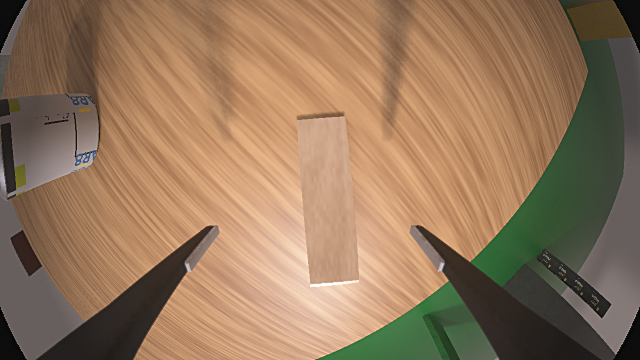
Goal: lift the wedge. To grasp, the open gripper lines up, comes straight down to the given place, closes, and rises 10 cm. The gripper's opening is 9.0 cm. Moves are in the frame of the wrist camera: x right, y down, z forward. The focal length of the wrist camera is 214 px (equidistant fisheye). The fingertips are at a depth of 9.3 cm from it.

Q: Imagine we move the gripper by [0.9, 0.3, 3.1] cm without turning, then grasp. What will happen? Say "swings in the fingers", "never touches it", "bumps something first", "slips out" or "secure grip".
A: secure grip

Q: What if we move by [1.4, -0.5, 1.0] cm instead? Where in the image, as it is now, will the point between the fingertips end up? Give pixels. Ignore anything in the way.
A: [343, 216]

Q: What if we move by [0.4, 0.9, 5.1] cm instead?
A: [322, 226]

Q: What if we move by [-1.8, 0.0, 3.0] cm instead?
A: [285, 219]

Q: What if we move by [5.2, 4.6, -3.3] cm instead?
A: [440, 345]

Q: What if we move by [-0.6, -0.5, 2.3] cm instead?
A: [305, 213]

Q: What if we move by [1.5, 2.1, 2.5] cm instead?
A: [341, 256]

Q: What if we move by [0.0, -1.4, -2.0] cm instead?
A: [313, 206]
